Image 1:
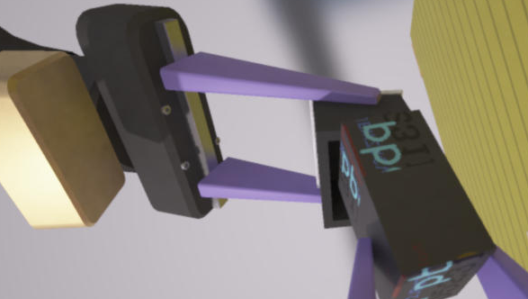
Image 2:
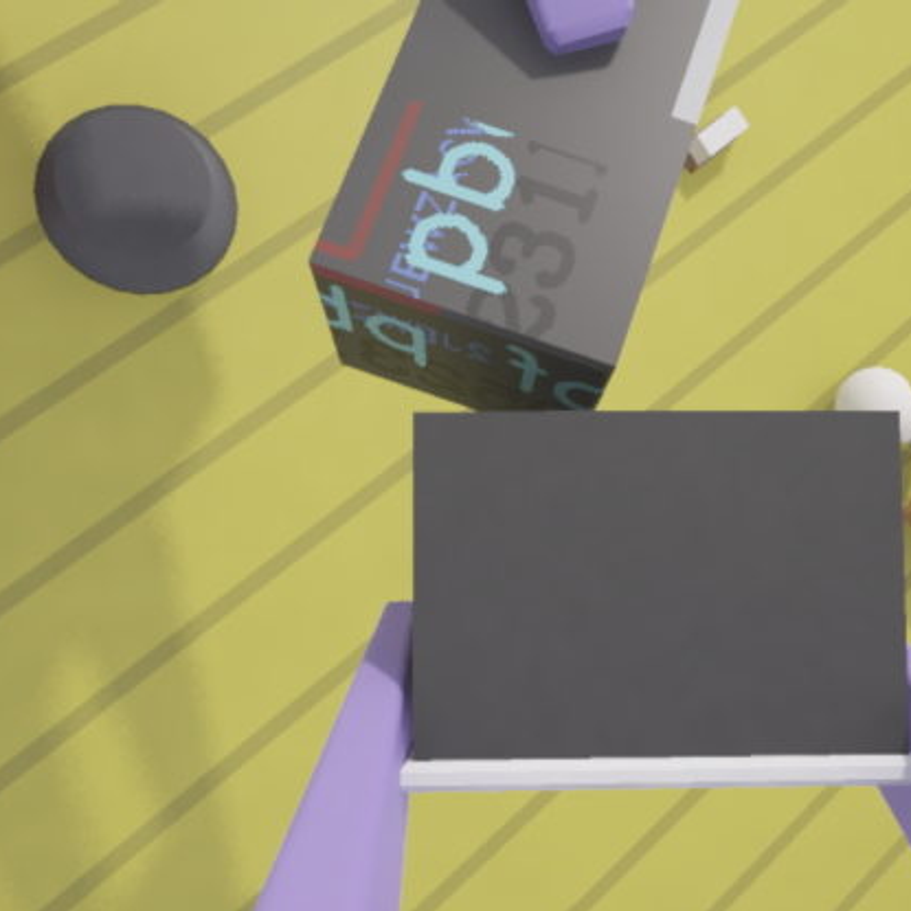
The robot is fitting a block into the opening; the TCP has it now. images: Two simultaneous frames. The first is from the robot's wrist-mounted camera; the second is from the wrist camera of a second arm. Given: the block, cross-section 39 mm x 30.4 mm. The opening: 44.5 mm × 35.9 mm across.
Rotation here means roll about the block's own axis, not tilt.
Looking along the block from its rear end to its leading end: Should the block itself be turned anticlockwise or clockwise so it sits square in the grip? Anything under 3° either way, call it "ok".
anticlockwise
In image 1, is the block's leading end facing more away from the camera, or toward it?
away
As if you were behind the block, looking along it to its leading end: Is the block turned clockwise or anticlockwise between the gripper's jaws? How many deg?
clockwise, 6°
